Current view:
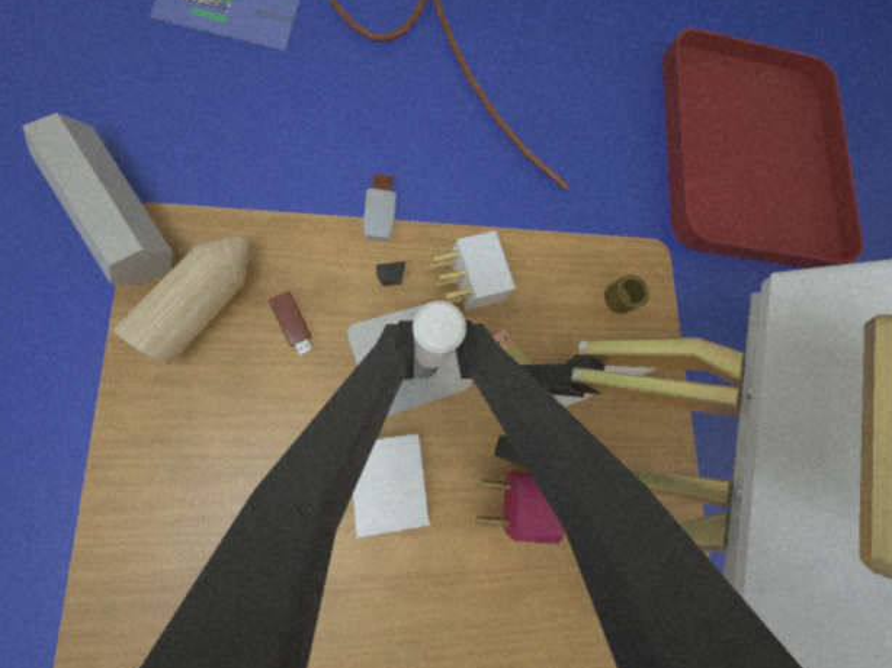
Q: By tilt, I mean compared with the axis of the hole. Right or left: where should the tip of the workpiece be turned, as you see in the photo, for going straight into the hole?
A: left

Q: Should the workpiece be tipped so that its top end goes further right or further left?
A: right

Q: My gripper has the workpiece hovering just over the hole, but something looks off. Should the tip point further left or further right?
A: Further left.

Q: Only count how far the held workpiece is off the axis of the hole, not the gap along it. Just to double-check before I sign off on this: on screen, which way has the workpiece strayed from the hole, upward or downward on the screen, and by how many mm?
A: Upward, 2.9 mm

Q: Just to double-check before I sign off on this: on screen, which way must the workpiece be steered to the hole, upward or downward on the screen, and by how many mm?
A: Downward, 2.9 mm

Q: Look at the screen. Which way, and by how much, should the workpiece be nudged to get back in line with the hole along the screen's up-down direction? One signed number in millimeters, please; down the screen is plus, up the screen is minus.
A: +2.9 mm

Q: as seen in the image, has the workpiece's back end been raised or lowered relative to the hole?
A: it's been lowered.

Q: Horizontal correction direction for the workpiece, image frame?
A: left
